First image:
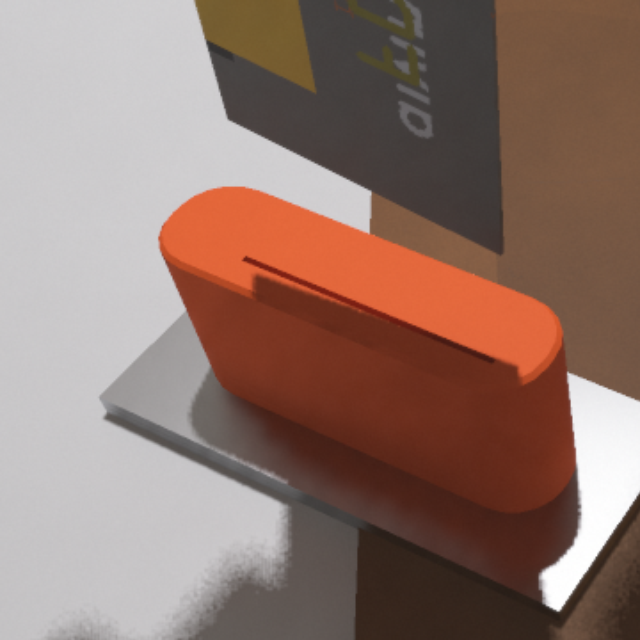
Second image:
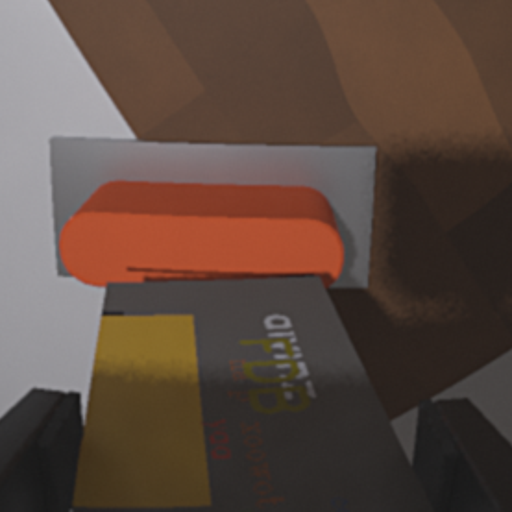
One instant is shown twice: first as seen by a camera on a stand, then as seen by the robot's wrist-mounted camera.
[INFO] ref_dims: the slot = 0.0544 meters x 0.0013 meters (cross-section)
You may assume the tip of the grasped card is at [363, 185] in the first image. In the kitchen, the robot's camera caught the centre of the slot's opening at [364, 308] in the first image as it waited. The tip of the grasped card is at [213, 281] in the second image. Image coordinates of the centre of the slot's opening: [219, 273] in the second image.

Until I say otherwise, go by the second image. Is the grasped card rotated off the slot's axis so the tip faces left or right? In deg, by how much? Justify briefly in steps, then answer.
Tip at [213, 281]
50 mm back along its center line: [232, 401]
If it were straight, that would be at [193, 388]
The difference has a component of 40.9 px right
At about 5.43 px/mm, that's 40.9 / 5.43 = 7.5 mm
Its tail end leans asin(7.5 / 50) = 9° that way, so its tip points left
Answer: Left, 9°
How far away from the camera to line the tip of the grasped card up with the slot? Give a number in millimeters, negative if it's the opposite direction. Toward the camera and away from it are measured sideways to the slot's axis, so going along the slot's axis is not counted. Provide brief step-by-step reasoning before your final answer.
The second image: tip at [213, 281], slot at [219, 273]
The first image: tip at [363, 185], slot at [364, 308]
Let g be the gap along the axis, d the offset away from the second image's camera, and s the offset to the right in the second image
s ≈ -1.1 mm
In the second image it looks 2.4 mm out along the axis: 0.4 g + 0.92 d + 0.01 s = 2.4
In the first image it looks 19.4 mm out along the axis: 0.72 g - 0.39 d - 0.58 s = 19.4
Solving: g = 22.2 mm, d = -7.0 mm
Answer: 7.0
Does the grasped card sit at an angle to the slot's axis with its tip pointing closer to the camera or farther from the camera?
Closer
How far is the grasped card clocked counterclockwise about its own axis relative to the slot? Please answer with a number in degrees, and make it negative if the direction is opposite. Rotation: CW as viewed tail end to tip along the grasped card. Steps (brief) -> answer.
Across its tip, its midline runs from [112, 282] to [313, 277]
Matched to the slot, that would run from [112, 282] to [313, 277]
So it's rolled about 0°
Answer: 0
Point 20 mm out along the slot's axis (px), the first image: [340, 222]
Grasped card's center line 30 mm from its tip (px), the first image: [339, 42]
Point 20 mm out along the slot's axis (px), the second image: [214, 303]
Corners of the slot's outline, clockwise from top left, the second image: [129, 267], [311, 272], [311, 277], [130, 271]
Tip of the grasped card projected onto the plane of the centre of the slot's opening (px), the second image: [219, 250]
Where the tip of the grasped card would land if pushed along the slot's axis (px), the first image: [388, 282]
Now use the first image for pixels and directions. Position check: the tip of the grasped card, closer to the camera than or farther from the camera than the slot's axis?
Farther
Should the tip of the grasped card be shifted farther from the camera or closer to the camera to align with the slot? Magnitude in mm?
Closer, 5.0 mm
